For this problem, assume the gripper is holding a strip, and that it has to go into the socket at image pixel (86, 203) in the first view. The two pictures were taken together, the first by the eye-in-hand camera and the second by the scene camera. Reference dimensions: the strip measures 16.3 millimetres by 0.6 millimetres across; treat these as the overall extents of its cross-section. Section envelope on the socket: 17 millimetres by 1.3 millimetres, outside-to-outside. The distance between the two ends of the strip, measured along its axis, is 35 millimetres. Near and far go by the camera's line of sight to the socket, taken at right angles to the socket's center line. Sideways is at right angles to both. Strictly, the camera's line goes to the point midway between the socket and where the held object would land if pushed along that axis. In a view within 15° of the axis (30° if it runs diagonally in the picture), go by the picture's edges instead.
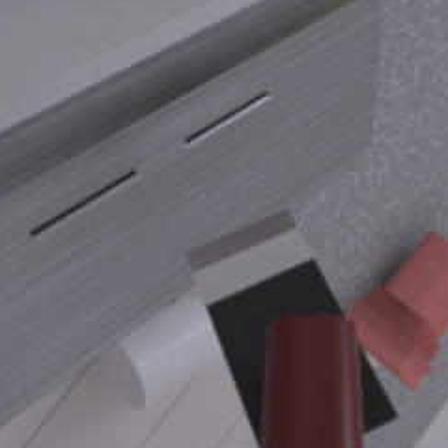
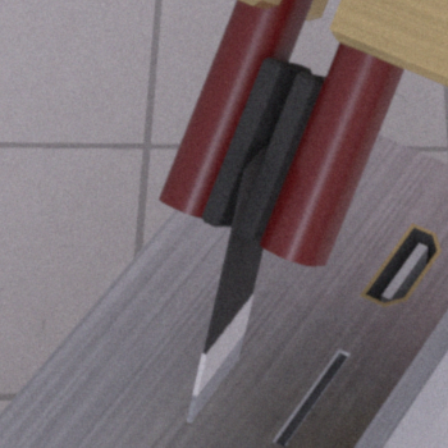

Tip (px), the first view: (237, 231)
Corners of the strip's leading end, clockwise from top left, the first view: (185, 252), (286, 208), (287, 210), (187, 254)
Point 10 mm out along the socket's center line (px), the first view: (127, 242)
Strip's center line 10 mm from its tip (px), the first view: (260, 282)
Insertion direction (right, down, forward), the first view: [-0.71, -0.52, 0.47]
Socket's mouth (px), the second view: (312, 397)
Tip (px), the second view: (213, 388)
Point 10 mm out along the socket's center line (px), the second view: (313, 351)
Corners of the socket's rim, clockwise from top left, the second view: (339, 351), (348, 355), (283, 445), (275, 441)
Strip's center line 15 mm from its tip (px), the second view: (236, 287)
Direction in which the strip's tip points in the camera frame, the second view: [-0.24, 0.88, 0.42]
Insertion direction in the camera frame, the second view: [-0.07, 0.70, 0.71]
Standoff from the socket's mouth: 14.9 mm
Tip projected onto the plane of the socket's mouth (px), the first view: (176, 180)
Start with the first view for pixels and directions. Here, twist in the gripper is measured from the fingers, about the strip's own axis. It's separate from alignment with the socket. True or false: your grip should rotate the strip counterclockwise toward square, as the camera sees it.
False
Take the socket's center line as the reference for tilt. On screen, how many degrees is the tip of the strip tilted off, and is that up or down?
20°, up
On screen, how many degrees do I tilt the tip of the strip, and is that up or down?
20°, down
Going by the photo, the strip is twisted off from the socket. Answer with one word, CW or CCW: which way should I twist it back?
CW
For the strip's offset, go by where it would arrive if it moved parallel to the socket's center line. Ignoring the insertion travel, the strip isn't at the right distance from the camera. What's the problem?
It's too far from the camera.
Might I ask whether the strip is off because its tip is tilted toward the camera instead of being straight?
No
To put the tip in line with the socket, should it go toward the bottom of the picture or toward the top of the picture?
Down
